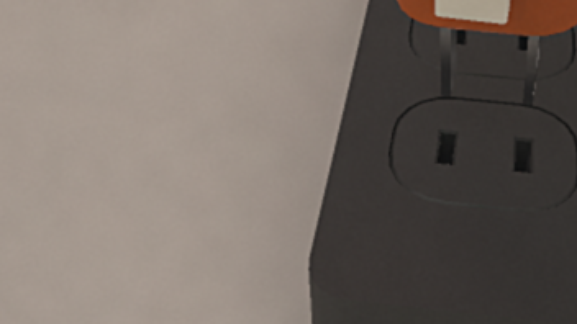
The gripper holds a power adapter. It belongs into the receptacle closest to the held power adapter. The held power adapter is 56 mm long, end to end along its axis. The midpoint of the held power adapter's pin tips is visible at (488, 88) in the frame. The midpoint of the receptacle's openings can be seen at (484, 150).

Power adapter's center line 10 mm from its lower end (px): (491, 40)
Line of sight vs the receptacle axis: 45.1 deg
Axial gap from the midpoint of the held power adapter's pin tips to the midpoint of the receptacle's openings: 12.8 mm
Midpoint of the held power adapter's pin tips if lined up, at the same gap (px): (492, 93)
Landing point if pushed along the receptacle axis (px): (481, 145)
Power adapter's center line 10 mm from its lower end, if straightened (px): (495, 38)
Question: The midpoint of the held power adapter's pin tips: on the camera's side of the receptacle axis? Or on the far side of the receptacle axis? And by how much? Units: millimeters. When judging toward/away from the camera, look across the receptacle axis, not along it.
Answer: 1.1 mm to the far side
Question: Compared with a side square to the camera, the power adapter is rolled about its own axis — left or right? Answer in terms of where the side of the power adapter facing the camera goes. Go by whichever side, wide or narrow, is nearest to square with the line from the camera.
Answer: Left
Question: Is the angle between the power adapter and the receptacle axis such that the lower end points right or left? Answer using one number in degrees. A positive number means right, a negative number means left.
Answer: 3.6
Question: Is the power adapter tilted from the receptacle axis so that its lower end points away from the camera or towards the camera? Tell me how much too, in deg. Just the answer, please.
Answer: 3.9 deg away
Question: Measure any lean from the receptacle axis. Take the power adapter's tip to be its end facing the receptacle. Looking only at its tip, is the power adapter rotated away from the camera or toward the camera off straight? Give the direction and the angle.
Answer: Away from the camera, 3.9°
